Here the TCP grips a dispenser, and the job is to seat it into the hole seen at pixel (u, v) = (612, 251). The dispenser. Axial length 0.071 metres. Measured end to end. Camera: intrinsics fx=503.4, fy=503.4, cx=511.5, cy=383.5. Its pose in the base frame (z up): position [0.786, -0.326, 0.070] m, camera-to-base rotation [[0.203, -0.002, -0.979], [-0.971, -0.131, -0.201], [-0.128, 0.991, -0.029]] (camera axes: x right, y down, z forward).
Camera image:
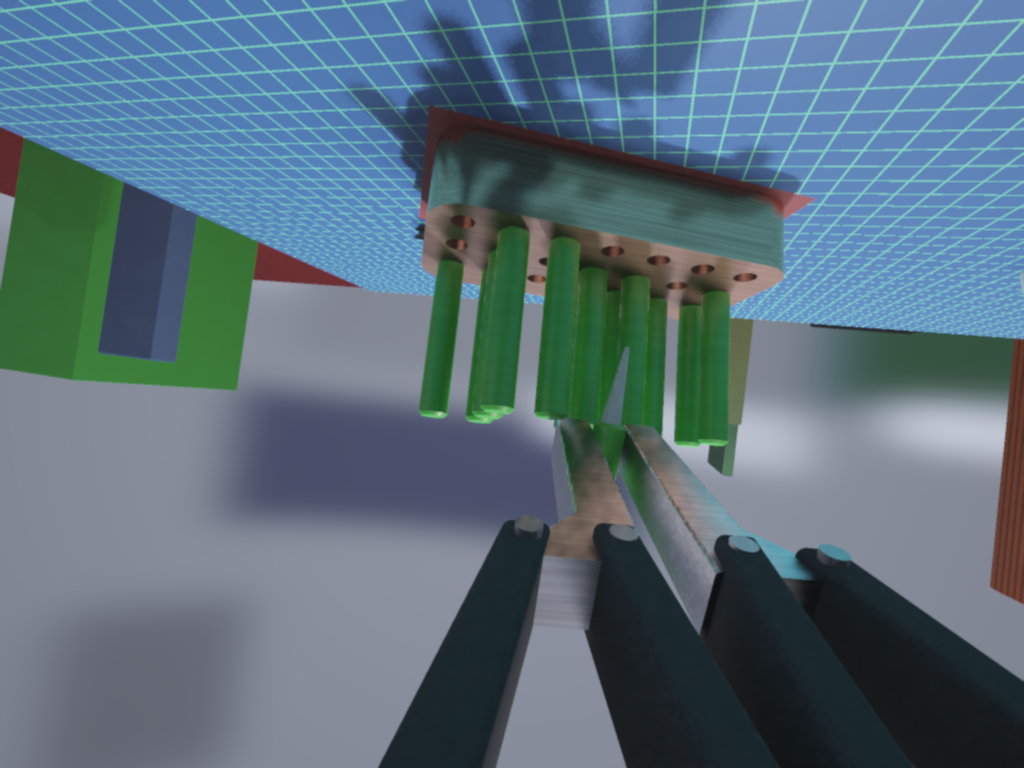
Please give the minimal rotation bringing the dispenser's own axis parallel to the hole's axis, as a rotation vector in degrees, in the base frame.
[4, 13, -1]
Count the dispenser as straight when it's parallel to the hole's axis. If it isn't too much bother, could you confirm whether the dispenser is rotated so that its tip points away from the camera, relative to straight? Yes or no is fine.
No
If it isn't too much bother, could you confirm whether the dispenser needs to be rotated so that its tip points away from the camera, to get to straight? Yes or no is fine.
Yes
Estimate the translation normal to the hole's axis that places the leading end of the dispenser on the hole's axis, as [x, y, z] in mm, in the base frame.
[-3.4, 4.5, 0.5]
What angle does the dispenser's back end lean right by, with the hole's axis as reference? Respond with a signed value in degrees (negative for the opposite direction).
-9
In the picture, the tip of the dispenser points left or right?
right
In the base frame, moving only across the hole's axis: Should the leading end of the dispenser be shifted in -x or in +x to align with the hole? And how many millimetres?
3 mm -x
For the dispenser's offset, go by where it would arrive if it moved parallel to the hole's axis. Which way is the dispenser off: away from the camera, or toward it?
toward
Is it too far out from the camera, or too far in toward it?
Too far in toward the camera, 1 mm.
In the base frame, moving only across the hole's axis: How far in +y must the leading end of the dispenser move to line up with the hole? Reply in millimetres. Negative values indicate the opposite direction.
5
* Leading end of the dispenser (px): (627, 347)
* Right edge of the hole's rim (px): (624, 251)
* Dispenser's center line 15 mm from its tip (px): (615, 401)
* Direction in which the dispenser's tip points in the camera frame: [0.21, -0.98, -0.02]
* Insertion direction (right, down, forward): [0.09, -0.98, 0.18]
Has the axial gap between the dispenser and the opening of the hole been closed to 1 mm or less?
No
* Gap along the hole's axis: 29 mm
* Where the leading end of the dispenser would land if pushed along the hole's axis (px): (632, 249)
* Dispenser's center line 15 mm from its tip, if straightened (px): (624, 401)
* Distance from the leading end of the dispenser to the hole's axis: 6 mm
